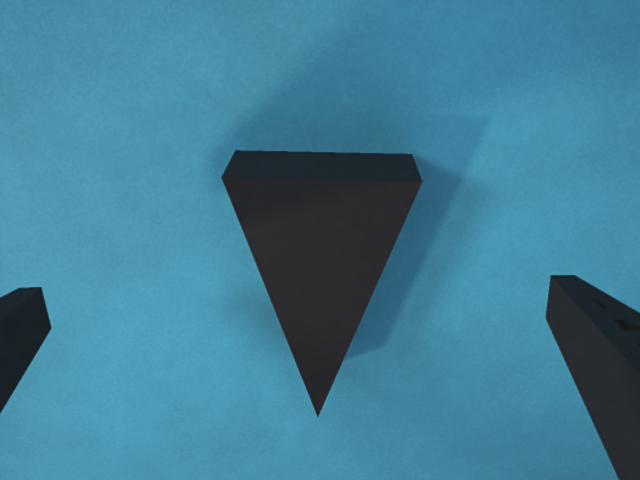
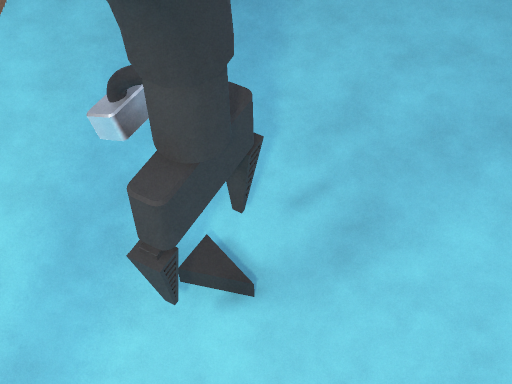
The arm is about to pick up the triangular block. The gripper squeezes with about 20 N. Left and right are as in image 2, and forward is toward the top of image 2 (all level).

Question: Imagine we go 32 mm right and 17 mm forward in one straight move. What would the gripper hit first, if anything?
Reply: Nothing
